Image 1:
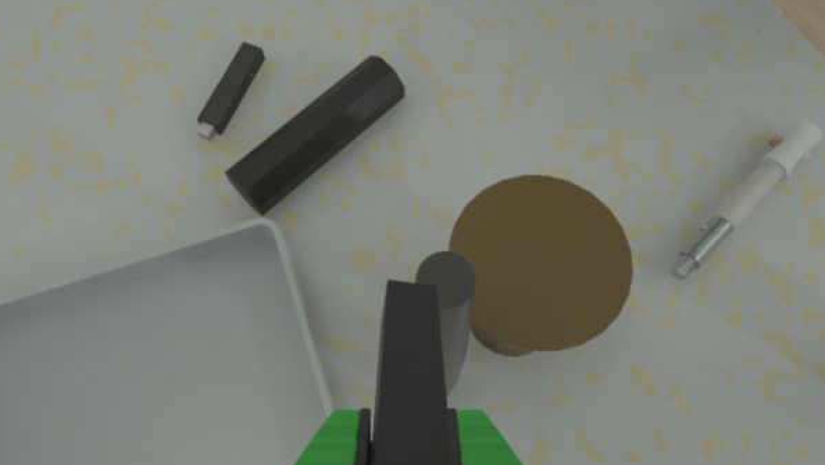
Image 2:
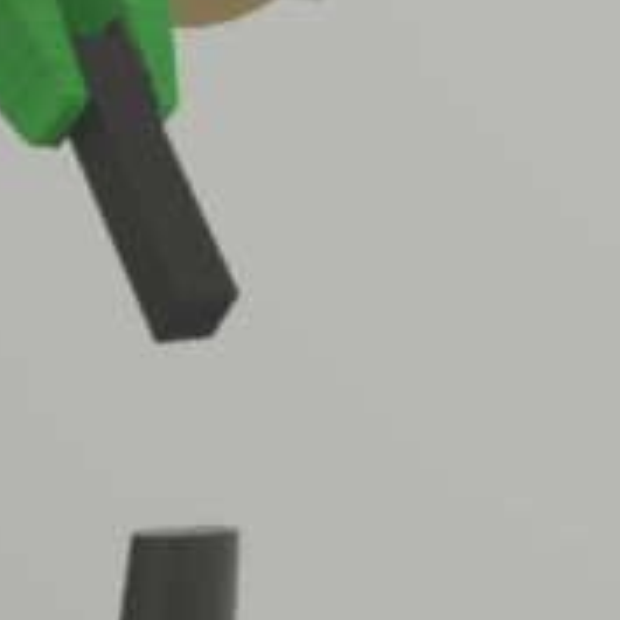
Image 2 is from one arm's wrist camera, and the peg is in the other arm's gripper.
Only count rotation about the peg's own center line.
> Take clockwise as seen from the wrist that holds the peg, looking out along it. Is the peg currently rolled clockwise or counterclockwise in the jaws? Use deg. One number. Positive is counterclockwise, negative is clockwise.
-8.1
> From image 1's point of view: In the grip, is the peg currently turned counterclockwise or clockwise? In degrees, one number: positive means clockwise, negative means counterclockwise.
8.1
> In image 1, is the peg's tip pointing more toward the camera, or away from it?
Away
